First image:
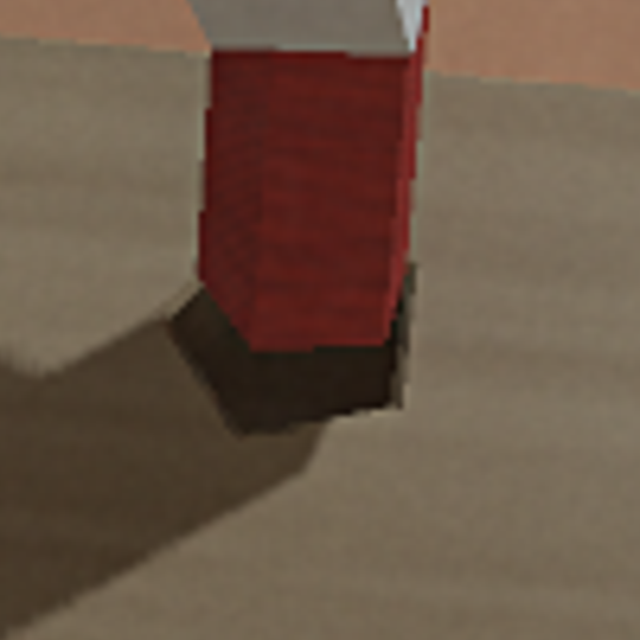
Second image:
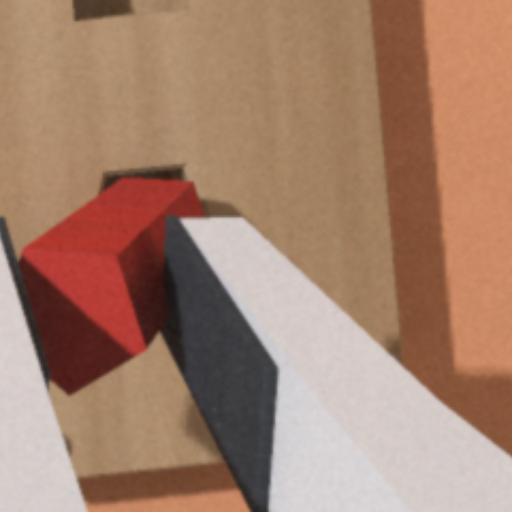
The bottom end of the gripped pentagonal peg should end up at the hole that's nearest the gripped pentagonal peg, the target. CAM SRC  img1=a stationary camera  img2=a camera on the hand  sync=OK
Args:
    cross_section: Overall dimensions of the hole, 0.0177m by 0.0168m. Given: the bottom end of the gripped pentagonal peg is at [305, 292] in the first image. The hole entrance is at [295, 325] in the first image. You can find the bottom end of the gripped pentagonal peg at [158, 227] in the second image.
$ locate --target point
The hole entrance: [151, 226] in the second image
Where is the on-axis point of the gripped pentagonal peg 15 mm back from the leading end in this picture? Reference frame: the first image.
[318, 120]
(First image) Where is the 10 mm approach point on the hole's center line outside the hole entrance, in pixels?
[294, 259]
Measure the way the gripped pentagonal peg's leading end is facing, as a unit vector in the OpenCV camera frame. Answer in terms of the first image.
[-0.03, 0.81, 0.58]
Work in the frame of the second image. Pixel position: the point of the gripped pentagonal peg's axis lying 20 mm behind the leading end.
[127, 257]
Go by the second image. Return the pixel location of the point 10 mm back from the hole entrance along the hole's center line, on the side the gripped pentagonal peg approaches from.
[171, 239]
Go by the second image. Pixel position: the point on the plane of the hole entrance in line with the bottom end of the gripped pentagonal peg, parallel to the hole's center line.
[148, 221]
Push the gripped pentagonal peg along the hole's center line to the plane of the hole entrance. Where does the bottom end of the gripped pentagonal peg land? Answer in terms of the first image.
[306, 323]
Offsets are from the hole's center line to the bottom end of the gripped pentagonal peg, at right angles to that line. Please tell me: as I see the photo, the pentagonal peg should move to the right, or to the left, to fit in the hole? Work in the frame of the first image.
To the left
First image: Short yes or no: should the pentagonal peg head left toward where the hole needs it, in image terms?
Yes
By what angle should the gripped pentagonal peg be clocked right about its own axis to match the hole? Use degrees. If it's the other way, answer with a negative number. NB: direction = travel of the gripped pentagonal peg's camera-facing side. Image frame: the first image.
5.2
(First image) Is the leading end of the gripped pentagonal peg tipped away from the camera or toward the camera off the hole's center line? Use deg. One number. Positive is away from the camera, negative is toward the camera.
-25.4
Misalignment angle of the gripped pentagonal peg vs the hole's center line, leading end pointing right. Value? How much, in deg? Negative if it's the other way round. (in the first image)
-3.7
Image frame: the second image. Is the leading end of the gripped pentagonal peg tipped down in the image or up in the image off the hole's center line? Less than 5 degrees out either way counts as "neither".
neither
